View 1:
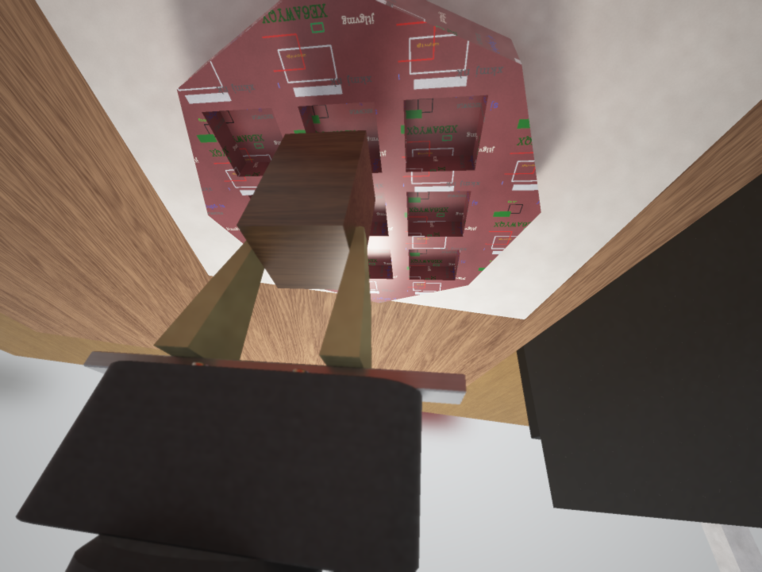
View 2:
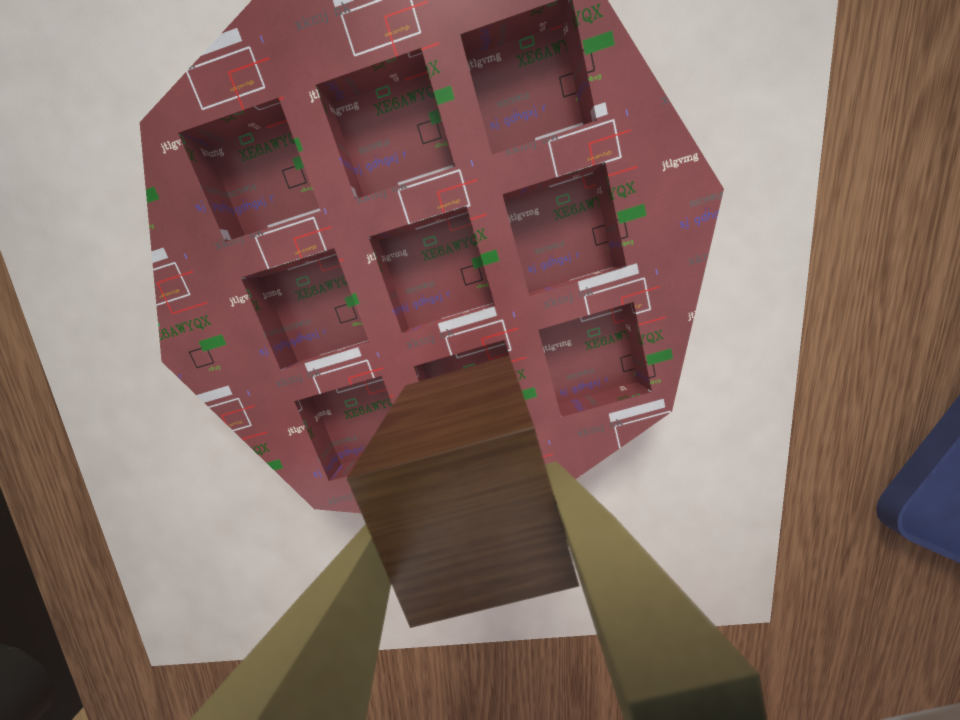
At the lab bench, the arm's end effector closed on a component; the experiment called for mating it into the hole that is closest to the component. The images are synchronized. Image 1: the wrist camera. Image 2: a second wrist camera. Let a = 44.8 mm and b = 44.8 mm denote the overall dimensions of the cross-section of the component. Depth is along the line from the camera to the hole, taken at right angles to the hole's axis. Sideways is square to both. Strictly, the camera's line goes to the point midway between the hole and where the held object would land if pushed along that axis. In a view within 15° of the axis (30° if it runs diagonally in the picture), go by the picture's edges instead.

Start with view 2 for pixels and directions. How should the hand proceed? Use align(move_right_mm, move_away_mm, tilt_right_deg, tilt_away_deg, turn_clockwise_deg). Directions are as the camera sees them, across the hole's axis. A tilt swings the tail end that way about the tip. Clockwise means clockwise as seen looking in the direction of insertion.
align(-0.4, 0.0, 0, 0, 0)
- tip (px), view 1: [334, 169]
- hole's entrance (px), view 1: [343, 142]
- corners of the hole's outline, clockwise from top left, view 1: [297, 106], [374, 101], [382, 172], [318, 174]
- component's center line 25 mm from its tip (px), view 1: [325, 196]
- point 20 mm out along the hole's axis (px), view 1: [337, 160]
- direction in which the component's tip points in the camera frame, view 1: [0.10, -0.81, 0.57]
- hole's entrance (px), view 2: [472, 396]
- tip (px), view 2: [472, 419]
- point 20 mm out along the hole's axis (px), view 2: [471, 411]
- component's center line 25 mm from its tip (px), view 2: [471, 446]
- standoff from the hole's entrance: 29.6 mm
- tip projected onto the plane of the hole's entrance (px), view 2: [473, 396]
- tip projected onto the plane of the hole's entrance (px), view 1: [342, 142]
